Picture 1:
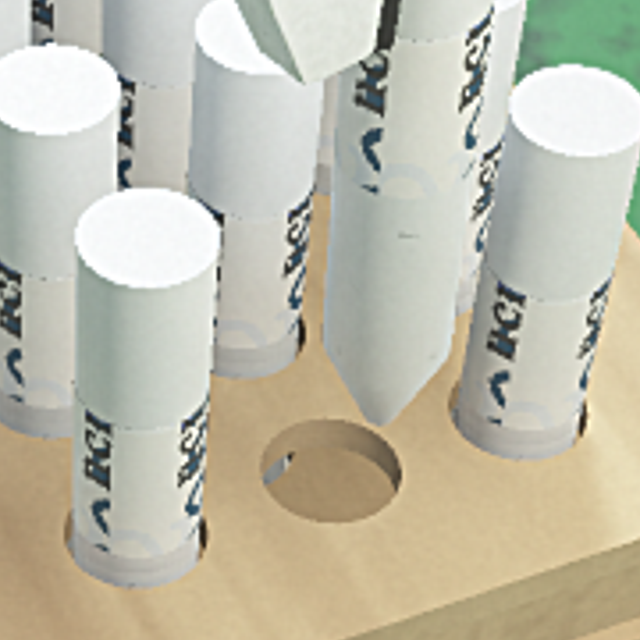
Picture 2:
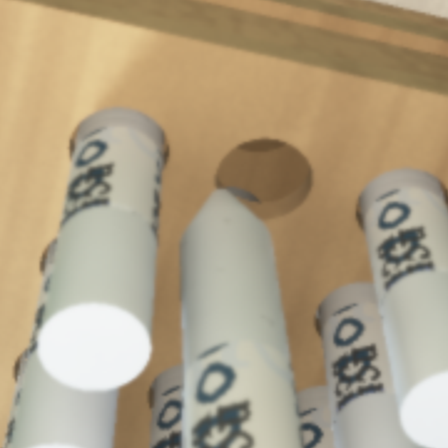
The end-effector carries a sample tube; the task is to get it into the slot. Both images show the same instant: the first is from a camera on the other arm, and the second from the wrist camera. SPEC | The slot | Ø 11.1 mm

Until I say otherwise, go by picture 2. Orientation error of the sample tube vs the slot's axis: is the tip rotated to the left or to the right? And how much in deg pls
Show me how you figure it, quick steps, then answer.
Tip at (220, 197)
30 mm back along its center line: (240, 401)
If it were straight, that would be at (223, 403)
The difference has a component of 17.1 px to the right
At about 11.45 px/mm, that's 17.1 / 11.45 = 1.5 mm
Its tail end leans asin(1.5 / 30) = 3° that way, so its tip points to the left
Answer: Left, 3°
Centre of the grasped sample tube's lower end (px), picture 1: (379, 414)
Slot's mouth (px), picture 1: (330, 470)
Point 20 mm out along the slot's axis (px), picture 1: (353, 284)
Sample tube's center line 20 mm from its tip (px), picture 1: (396, 230)
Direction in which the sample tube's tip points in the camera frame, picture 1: [0.04, 0.60, 0.80]
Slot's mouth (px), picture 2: (264, 179)
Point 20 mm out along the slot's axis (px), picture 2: (272, 299)
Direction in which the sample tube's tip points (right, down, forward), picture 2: [-0.10, -0.41, 0.90]
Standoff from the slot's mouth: 3.0 mm
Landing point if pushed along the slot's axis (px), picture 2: (220, 182)
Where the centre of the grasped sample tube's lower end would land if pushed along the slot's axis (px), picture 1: (375, 440)
